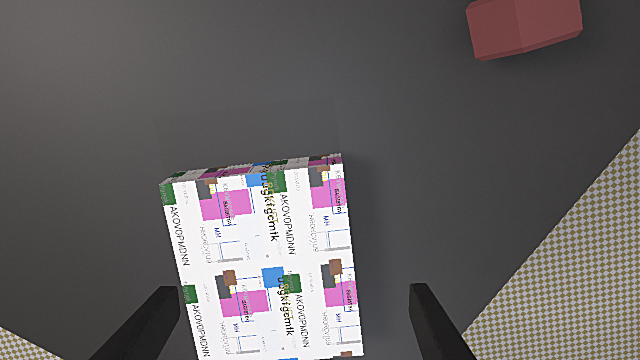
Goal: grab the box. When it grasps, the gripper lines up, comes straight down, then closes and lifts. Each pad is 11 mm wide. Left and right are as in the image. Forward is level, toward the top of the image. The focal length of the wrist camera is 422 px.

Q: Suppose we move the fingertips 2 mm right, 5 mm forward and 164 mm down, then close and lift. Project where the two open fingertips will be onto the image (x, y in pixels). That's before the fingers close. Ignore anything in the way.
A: [267, 156] and [363, 155]

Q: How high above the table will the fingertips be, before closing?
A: 17 mm

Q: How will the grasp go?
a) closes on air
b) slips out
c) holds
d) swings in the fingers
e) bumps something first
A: b
